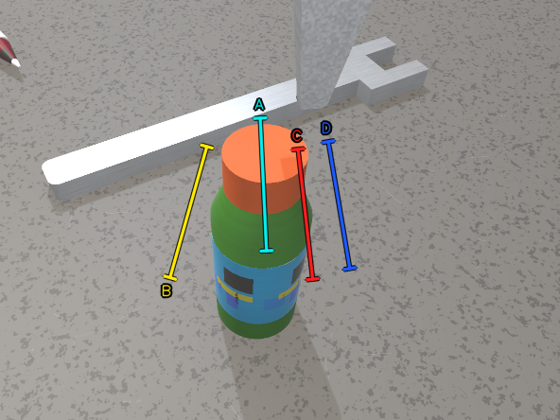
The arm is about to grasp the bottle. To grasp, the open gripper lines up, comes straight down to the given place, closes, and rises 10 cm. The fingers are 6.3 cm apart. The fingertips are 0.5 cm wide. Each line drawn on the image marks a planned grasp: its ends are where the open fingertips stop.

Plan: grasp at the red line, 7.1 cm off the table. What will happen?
A finger catches its edge, and pushes it aside.
